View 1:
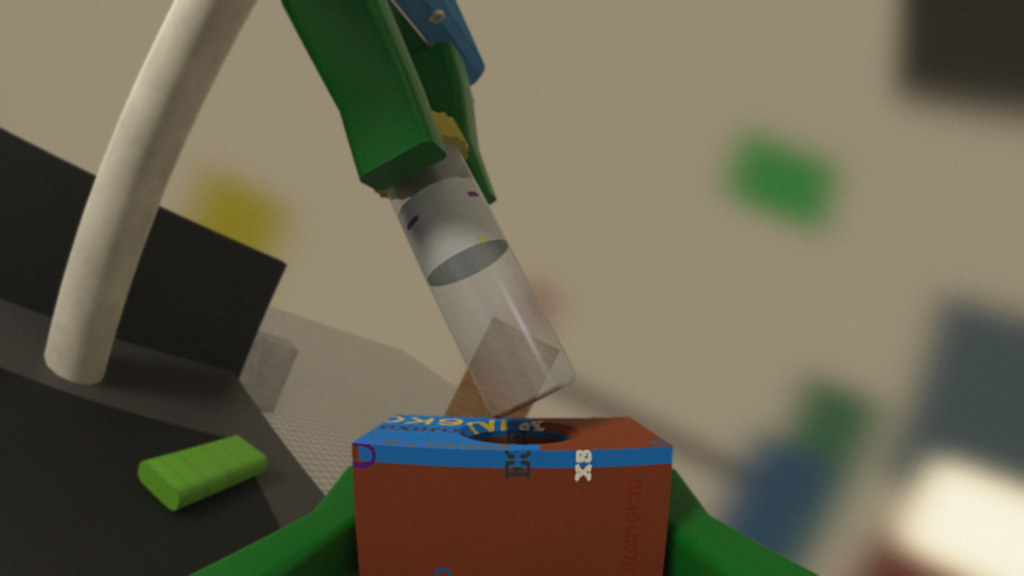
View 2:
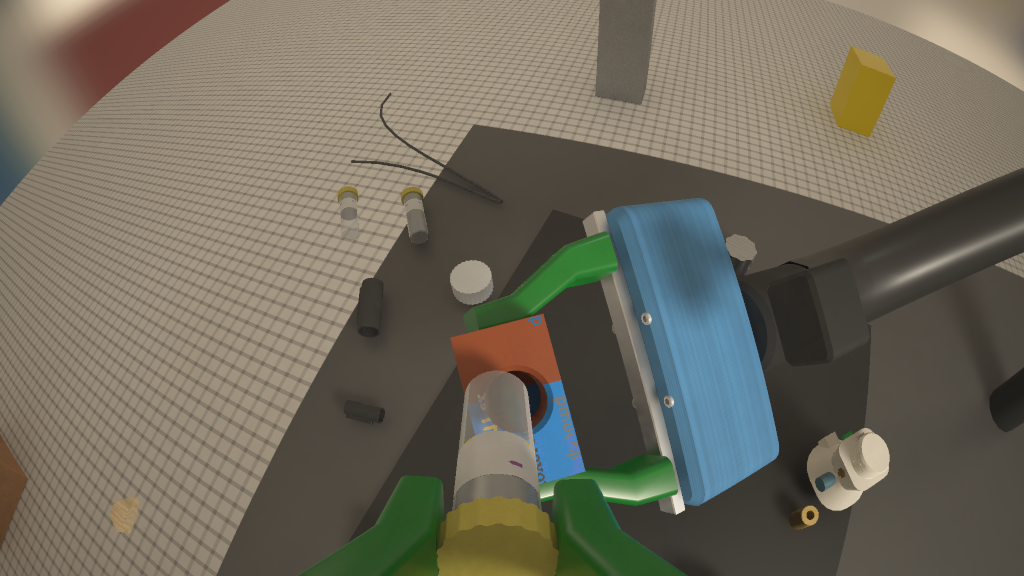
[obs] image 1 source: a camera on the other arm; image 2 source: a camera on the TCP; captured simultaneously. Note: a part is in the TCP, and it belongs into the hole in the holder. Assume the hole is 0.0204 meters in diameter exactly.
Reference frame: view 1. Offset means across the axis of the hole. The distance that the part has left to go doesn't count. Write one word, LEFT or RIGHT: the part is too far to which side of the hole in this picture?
RIGHT
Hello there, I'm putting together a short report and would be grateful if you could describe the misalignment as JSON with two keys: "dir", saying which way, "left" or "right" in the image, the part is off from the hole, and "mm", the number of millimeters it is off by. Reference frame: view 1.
{"dir": "right", "mm": 3.3}
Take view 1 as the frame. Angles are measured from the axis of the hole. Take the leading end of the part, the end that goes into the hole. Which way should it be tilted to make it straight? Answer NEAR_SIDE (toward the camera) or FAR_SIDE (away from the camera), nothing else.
FAR_SIDE
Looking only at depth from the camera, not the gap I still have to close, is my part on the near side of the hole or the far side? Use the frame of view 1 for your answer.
It's on the far side.
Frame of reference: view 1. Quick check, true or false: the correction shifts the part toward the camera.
True
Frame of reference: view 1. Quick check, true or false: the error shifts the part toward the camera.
False
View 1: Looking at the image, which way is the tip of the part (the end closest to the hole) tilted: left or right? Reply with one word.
right
